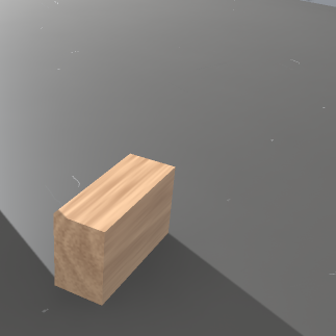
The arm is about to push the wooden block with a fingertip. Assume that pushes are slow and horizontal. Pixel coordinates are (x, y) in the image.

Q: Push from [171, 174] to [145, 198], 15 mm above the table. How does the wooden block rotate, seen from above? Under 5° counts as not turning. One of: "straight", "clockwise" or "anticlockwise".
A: straight
